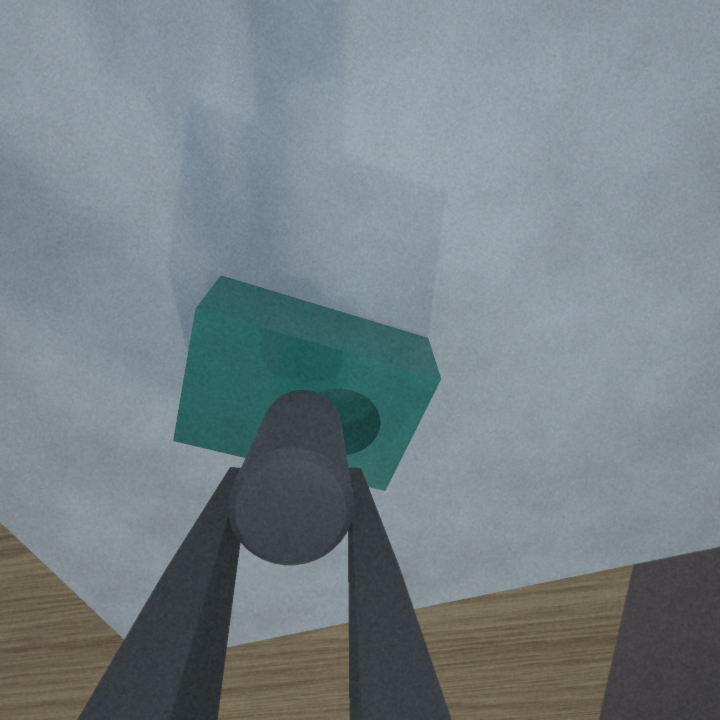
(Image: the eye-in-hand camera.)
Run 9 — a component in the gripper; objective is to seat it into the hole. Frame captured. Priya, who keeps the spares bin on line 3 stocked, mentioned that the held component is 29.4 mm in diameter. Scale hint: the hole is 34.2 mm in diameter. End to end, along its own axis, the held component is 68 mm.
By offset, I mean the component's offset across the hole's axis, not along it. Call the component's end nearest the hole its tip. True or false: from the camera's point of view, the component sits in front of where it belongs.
True
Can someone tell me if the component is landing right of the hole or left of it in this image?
It's landing left of it.
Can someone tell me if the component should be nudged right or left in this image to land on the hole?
It should be nudged right.
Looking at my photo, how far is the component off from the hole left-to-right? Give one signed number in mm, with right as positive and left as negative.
-14 mm
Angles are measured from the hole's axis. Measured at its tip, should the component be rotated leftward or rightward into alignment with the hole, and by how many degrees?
Rightward, 1.7°
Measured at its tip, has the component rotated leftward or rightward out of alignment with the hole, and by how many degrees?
Leftward, 1.7°
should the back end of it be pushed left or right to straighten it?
left
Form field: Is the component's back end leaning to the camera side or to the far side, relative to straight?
The back end leans 21.8° to the camera side.
